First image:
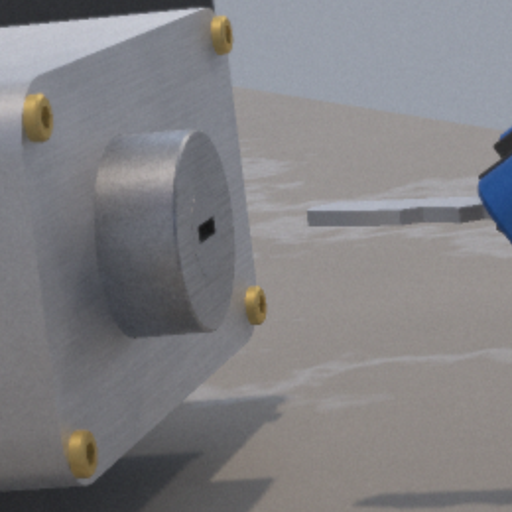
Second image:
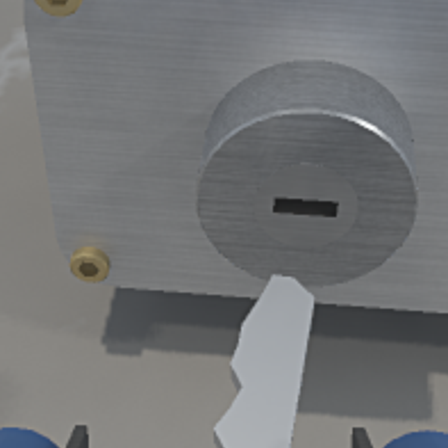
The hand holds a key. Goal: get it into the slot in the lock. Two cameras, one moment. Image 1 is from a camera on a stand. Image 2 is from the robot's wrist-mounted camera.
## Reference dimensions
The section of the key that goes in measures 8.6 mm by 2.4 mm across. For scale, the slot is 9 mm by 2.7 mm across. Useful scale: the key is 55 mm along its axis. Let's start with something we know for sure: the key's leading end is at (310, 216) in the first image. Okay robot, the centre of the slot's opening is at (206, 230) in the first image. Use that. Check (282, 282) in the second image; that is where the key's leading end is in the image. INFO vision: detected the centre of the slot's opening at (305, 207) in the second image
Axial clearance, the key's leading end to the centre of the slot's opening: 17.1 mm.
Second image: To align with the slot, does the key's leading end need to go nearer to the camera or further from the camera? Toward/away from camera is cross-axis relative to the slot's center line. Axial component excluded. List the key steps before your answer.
The second image: leading end at (282, 282), slot at (305, 207)
The first image: leading end at (310, 216), slot at (206, 230)
Let g be the gap along the axis, d the offset away from the second image's camera, and s the offset to the right in the second image
s ≈ -2.5 mm
In the second image it looks 9.5 mm out along the axis: 0.61 g + 0.79 d + 0.01 s = 9.5
In the first image it looks 15.6 mm out along the axis: 0.96 g + 0.06 d + 0.28 s = 15.6
Solving: g = 17.0 mm, d = -1.1 mm
Answer: further
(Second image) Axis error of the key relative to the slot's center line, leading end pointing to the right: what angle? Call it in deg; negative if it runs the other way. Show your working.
Leading end at (282, 282)
20 mm back along its center line: (257, 407)
If it were straight, that would be at (273, 406)
The difference has a component of 16.6 px to the left
At about 9.07 px/mm, that's 16.6 / 9.07 = 1.8 mm
Its rear end leans asin(1.8 / 20) = 5° that way, so its leading end points to the right
Answer: +5
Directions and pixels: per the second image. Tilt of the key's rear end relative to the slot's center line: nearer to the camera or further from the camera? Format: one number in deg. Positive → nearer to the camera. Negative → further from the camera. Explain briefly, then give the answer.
If it were straight, the key would be seen about 43° from end-on
It's seen about 44° from end-on
Its rear end leans 44 - 43 = 1° further from the camera, so its leading end points nearer to the camera
Answer: -1
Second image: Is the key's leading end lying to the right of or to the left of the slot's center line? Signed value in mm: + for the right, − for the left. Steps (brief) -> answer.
Leading end at (282, 282), slot at (305, 207)
Gap along the axis ≈ 17.1 mm
Pushed straight in, it lands at (288, 199)
Its miss has a component of 17.7 px to the left
Scale that way ≈ 7.18 px/mm
Offset = 17.7 / 7.18 = 2.5 mm
Answer: -2.5
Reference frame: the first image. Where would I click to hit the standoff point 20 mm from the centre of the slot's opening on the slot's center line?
(333, 219)
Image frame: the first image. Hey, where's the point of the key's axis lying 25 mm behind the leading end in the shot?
(469, 209)
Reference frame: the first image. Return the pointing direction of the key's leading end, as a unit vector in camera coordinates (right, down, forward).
[-0.96, 0.05, 0.26]
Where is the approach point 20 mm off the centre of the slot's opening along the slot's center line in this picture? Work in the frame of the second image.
(300, 307)
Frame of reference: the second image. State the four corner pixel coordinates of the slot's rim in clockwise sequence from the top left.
(274, 197), (338, 201), (336, 217), (272, 212)
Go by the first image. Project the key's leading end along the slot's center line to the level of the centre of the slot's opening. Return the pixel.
(201, 225)
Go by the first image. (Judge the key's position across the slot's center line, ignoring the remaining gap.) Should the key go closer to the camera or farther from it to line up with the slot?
Farther
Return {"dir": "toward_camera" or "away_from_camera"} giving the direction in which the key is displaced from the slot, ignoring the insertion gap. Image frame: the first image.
{"dir": "toward_camera"}
